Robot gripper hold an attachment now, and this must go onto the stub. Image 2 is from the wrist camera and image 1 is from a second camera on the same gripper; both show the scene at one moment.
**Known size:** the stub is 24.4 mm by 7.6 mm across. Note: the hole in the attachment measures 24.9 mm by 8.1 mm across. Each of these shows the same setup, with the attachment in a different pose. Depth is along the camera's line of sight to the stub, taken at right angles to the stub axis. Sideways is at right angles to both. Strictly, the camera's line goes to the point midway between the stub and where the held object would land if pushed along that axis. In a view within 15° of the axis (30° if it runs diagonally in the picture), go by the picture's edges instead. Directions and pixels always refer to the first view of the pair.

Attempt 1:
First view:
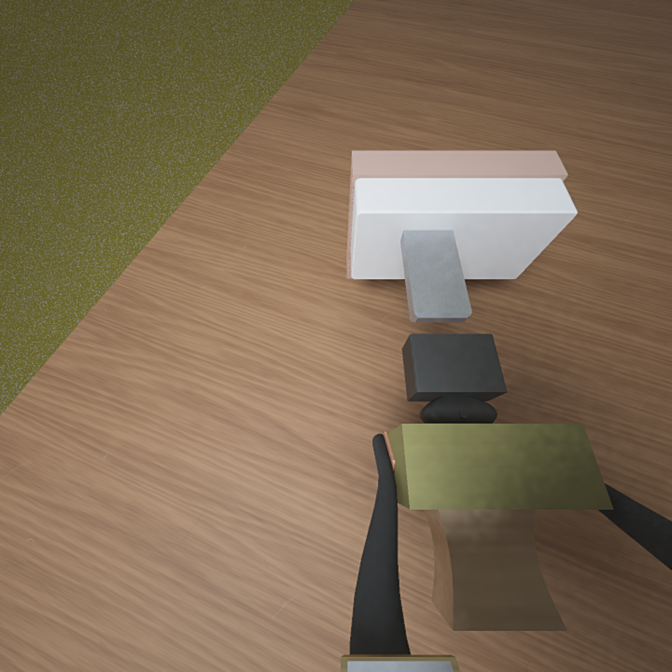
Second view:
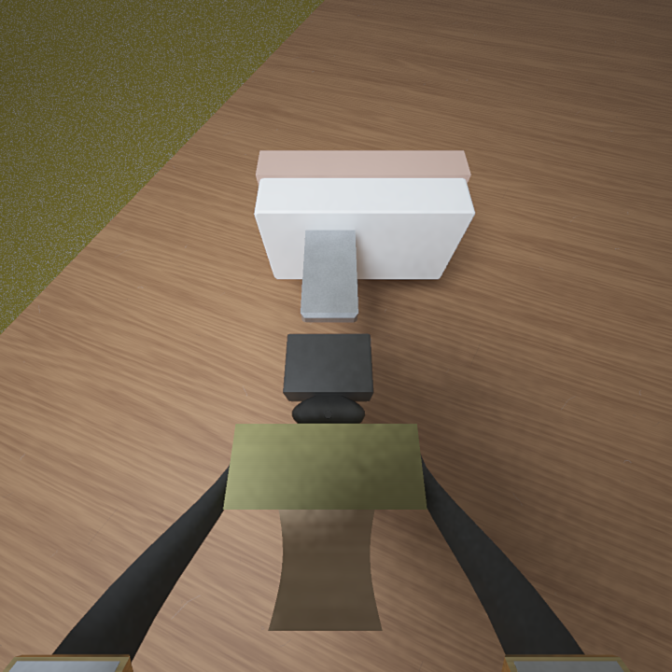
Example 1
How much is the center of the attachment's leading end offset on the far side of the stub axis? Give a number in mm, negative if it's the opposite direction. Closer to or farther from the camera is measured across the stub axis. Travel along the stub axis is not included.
0.0
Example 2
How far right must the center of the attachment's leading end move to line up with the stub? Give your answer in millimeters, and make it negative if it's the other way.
0.0
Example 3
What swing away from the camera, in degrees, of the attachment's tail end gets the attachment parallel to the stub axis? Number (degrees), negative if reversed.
0
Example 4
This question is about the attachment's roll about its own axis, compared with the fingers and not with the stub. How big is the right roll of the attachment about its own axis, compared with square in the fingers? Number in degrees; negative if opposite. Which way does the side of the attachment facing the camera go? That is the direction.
0
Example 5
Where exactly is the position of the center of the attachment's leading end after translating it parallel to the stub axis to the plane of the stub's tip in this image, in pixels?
(440, 320)

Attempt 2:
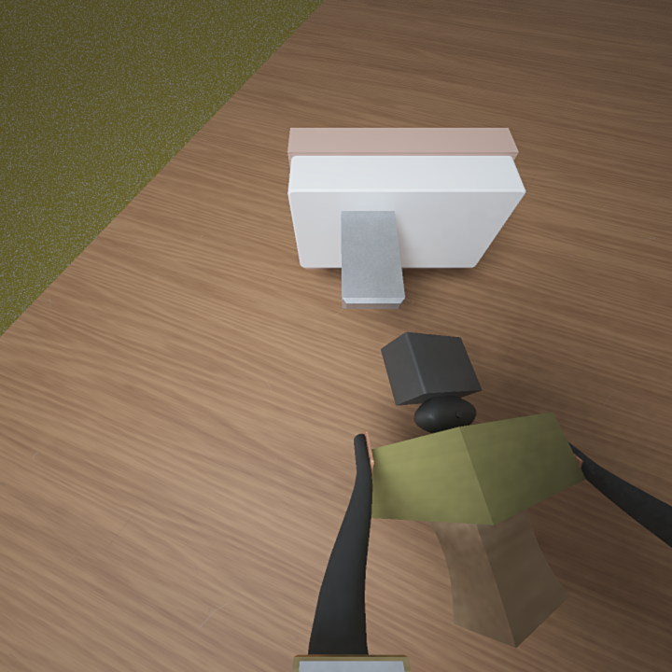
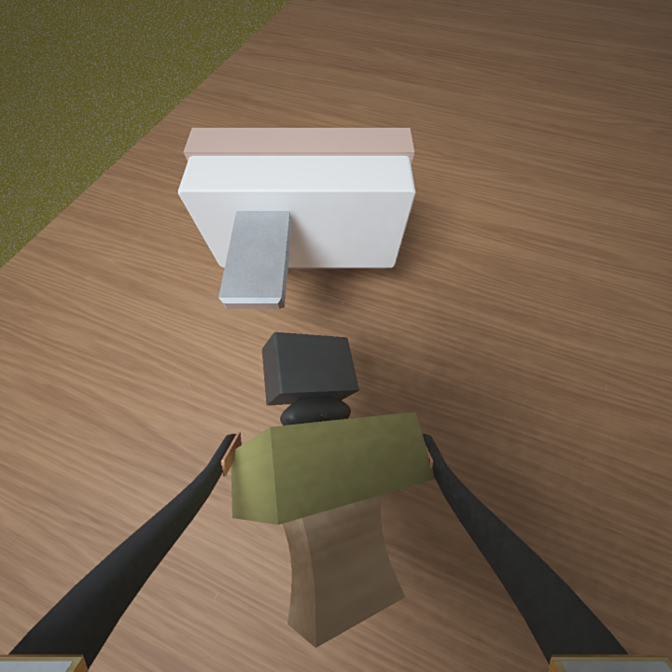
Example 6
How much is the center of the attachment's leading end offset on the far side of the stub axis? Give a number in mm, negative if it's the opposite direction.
15.3
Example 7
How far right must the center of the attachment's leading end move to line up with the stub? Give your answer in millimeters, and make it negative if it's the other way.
-17.8
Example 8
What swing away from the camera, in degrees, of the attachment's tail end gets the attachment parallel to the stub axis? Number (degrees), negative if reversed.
-3
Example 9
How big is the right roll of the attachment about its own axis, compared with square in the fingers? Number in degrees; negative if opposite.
30
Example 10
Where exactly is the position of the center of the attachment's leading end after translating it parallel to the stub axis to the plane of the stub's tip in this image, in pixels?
(418, 318)

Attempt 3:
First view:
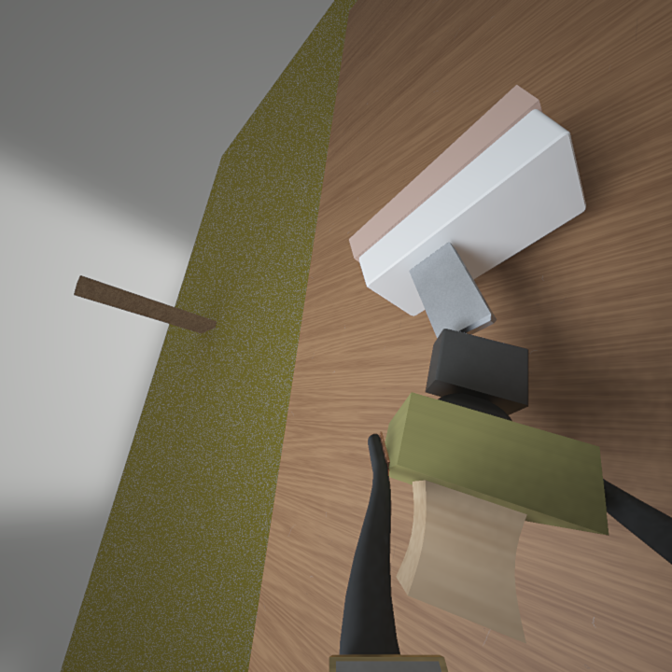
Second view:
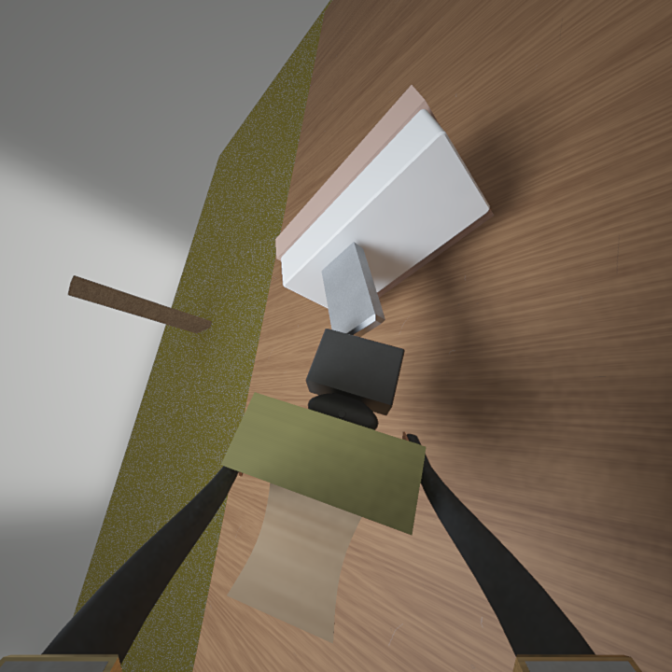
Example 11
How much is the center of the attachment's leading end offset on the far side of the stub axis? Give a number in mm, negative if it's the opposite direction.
-2.2
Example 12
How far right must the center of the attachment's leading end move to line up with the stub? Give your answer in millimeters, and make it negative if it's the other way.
-1.0
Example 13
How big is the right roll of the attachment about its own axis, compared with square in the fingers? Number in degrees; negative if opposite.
-1
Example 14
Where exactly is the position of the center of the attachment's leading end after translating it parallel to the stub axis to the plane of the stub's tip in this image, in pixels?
(469, 331)
